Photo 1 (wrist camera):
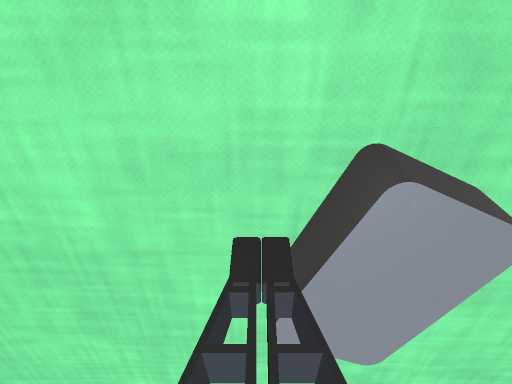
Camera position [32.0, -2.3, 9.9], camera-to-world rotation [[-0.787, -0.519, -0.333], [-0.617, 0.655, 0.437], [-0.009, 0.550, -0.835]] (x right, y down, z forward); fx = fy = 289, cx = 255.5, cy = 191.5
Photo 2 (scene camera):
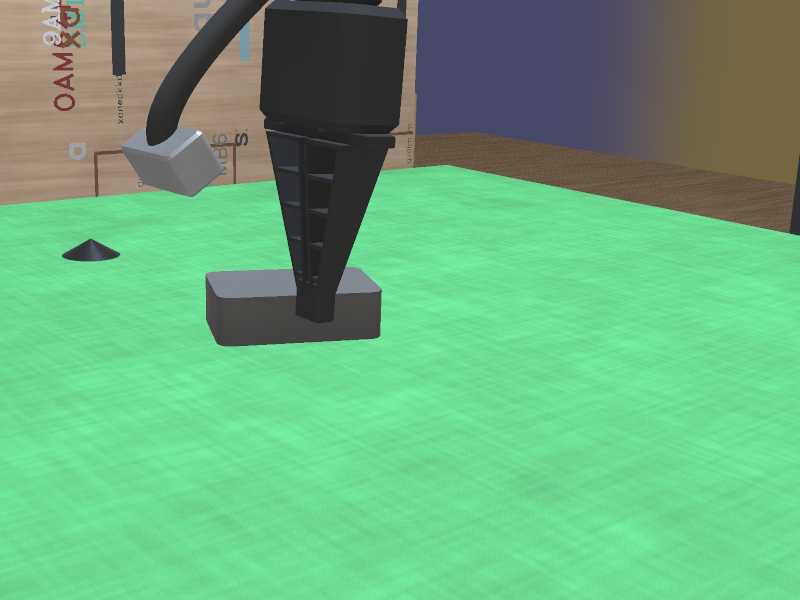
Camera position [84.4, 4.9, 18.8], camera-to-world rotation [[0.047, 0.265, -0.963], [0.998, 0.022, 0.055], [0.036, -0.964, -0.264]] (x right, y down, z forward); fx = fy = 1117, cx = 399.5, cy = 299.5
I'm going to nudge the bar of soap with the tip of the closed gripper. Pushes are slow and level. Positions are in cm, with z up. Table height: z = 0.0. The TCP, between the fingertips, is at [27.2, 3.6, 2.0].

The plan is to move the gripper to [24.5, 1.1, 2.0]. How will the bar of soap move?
It slides, and turns clockwise by about 25° (seen from above).

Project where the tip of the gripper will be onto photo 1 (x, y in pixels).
[362, 240]

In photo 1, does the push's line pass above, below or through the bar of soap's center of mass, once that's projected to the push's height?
Above it

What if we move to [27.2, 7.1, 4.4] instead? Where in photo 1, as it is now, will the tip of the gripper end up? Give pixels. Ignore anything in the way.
[202, 350]
